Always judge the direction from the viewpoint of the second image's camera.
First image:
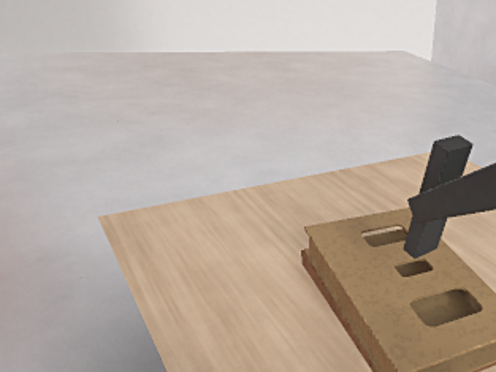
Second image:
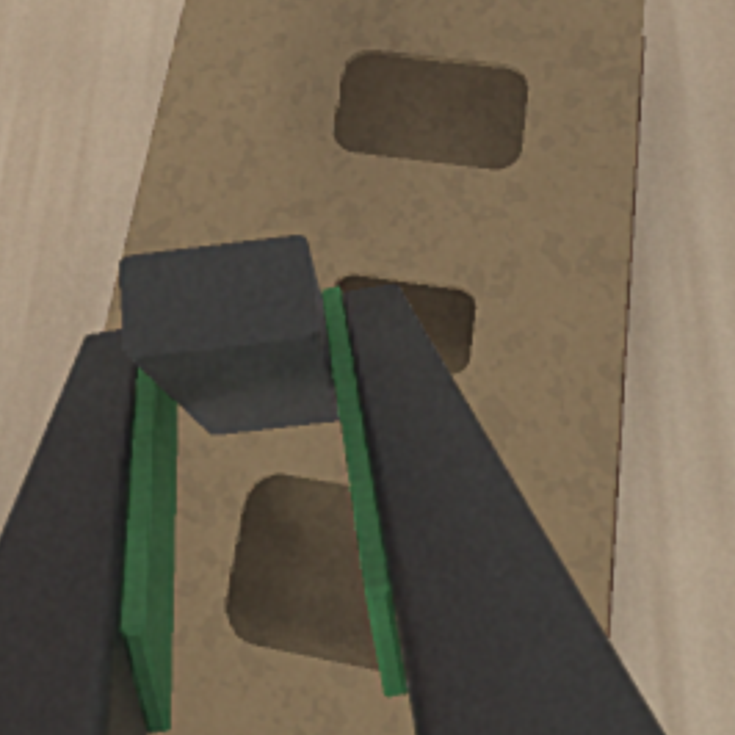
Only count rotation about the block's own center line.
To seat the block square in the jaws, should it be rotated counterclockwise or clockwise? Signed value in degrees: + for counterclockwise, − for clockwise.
2
